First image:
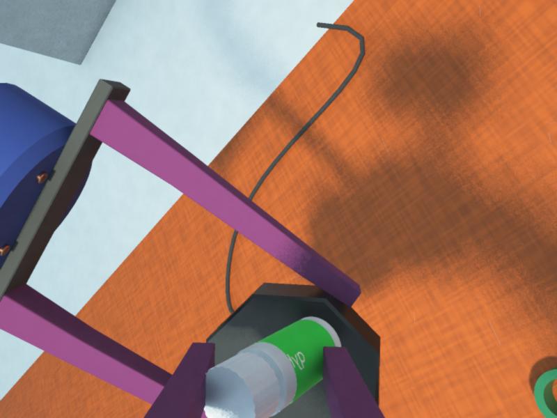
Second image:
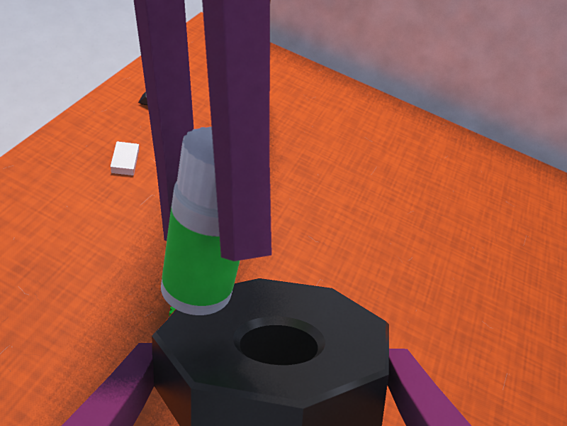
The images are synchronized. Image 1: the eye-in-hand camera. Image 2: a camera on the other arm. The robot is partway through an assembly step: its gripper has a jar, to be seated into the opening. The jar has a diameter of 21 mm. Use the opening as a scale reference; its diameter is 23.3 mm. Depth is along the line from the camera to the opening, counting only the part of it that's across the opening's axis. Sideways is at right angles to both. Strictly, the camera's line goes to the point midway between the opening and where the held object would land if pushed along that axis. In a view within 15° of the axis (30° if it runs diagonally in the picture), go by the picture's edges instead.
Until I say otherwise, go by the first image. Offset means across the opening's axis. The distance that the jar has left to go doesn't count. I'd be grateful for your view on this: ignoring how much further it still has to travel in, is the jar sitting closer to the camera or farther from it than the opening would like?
closer
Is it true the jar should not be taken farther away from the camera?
No
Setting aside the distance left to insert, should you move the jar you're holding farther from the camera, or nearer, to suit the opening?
Farther
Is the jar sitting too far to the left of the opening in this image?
No
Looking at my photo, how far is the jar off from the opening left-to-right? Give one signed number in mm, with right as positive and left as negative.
+11 mm
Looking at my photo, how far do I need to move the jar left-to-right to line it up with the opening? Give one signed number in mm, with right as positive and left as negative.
-11 mm
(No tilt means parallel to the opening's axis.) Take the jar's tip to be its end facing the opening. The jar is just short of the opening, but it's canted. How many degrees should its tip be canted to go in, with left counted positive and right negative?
+20°
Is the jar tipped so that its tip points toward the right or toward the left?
Its tip points toward the right.
